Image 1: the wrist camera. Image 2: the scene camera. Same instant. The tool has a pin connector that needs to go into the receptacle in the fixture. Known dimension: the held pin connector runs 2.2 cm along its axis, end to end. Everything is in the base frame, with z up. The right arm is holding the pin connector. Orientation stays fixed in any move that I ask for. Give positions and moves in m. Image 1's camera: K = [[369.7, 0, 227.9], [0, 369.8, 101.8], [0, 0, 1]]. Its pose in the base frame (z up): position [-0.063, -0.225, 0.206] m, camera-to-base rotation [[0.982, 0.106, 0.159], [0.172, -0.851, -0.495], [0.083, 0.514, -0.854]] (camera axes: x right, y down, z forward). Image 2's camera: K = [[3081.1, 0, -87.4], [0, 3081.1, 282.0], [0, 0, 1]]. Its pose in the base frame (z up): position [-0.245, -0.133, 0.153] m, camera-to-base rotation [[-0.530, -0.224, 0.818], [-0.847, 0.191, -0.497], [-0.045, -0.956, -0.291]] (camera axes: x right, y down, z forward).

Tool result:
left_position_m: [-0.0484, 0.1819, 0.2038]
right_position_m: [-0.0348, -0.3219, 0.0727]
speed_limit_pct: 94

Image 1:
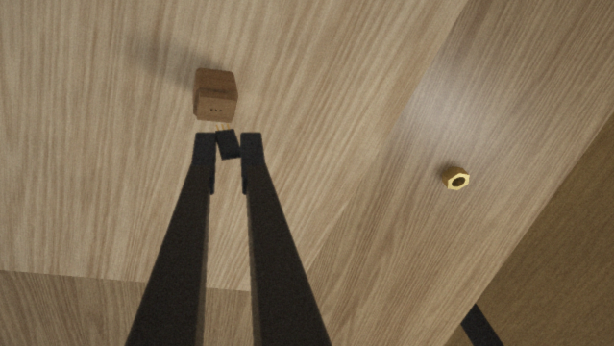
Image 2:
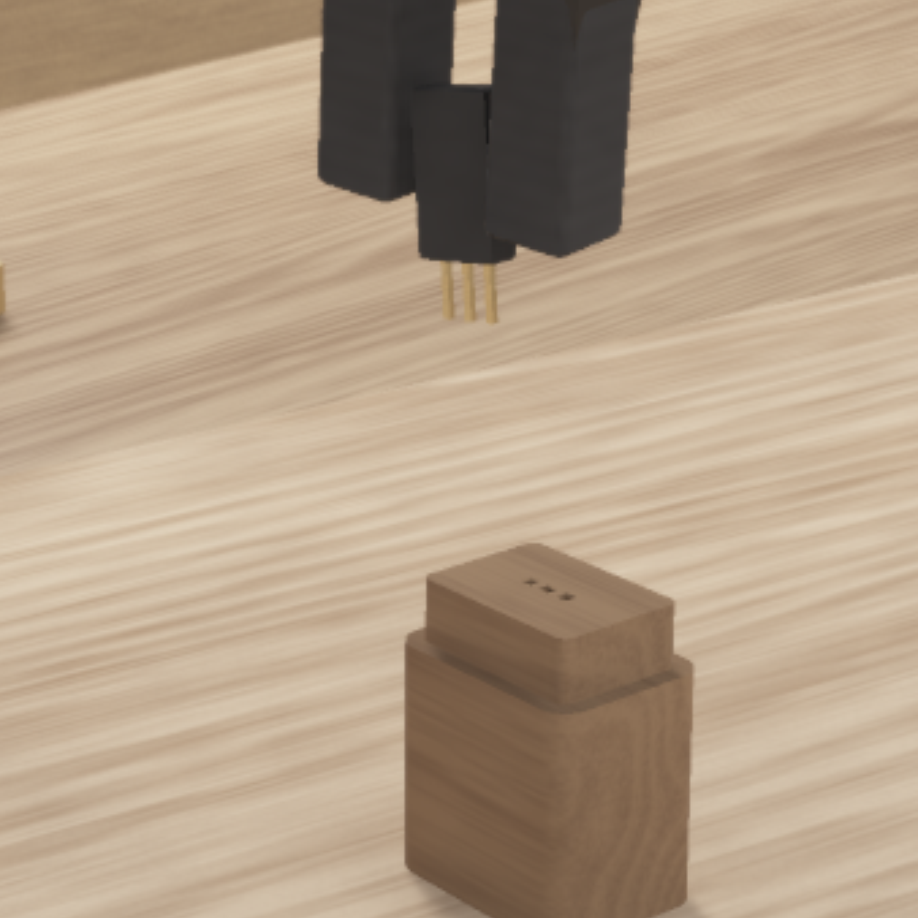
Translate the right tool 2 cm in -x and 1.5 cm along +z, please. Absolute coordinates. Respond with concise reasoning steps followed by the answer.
Now at [-0.0348, -0.3219, 0.0727]
Move by [-0.0200, 0.0000, 0.0150]
x: -0.0348 - 0.0200 = -0.0548
y: -0.3219 + 0.0000 = -0.3219
z: 0.0727 + 0.0150 = 0.0877
Answer: [-0.0548, -0.3219, 0.0877]
